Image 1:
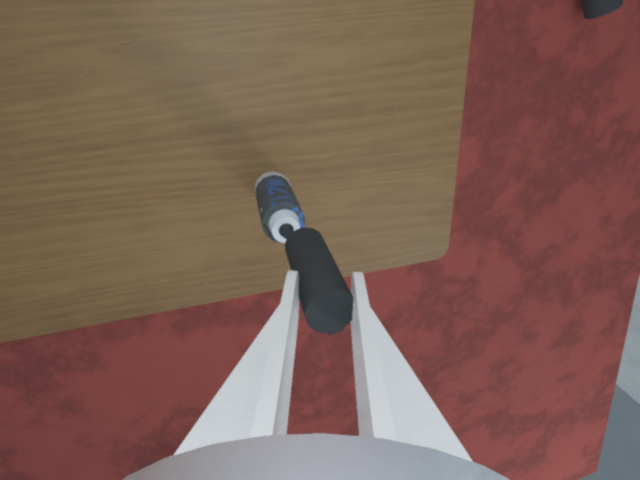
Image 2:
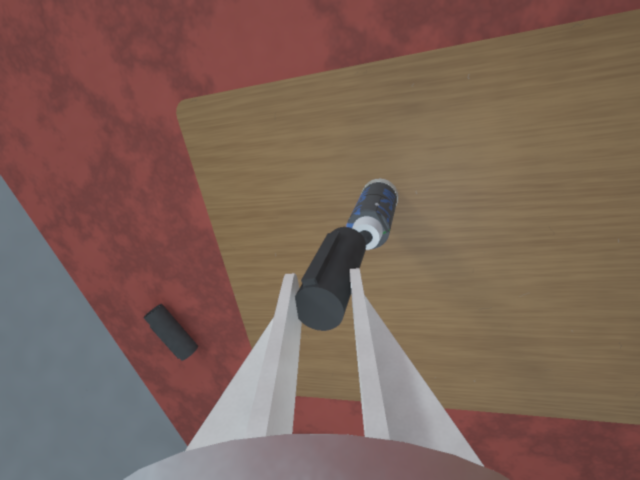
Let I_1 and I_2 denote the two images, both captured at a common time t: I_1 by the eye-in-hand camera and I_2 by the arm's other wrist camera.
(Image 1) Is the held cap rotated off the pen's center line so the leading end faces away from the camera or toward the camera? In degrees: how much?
0.0°
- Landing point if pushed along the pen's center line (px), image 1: [301, 237]
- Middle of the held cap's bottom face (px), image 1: [304, 244]
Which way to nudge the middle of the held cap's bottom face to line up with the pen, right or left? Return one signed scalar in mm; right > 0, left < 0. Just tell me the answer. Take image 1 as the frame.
-5
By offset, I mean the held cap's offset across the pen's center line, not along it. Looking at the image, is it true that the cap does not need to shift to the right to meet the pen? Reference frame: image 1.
Yes
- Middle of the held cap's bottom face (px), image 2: [346, 244]
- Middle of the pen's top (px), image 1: [287, 235]
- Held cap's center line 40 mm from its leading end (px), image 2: [323, 296]
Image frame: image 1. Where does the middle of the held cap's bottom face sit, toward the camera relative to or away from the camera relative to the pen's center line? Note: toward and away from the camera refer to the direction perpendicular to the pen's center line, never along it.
Away
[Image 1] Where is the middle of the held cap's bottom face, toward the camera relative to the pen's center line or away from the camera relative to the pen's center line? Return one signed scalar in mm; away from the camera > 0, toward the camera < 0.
4
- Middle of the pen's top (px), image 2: [363, 241]
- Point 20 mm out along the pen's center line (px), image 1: [295, 257]
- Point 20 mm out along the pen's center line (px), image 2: [355, 263]
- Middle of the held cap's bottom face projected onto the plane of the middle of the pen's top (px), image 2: [349, 237]
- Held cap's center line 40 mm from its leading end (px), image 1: [325, 298]
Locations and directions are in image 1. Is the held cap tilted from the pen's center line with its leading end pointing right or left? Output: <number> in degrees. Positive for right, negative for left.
0.0
